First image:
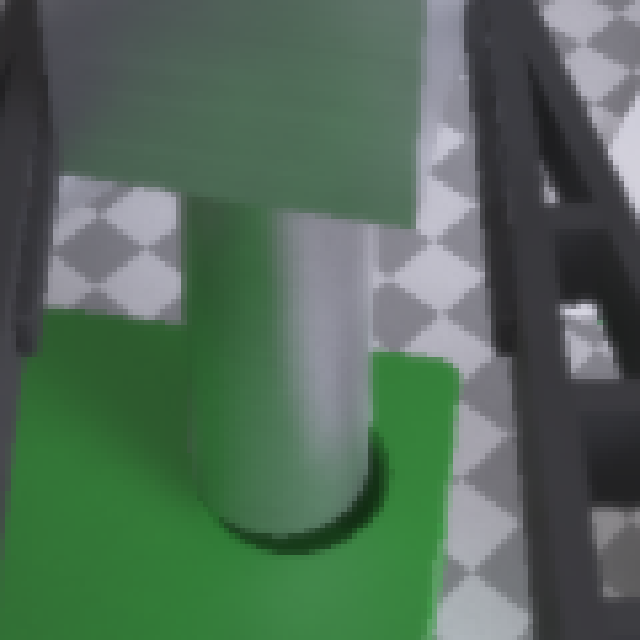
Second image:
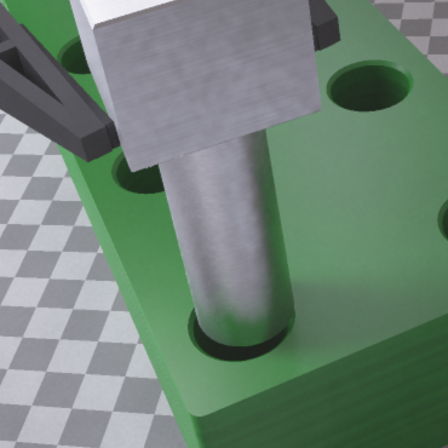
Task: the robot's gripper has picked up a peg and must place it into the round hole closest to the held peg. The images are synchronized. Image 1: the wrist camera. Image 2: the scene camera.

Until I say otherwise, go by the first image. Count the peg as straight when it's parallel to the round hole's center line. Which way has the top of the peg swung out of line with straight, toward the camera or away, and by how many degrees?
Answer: Away from the camera, 2°
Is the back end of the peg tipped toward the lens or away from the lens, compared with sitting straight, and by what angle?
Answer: Away from the lens, 2°
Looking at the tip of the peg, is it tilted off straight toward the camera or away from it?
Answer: Toward
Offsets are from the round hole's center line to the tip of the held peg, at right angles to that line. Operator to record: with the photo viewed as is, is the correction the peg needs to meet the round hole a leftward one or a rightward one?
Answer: Rightward
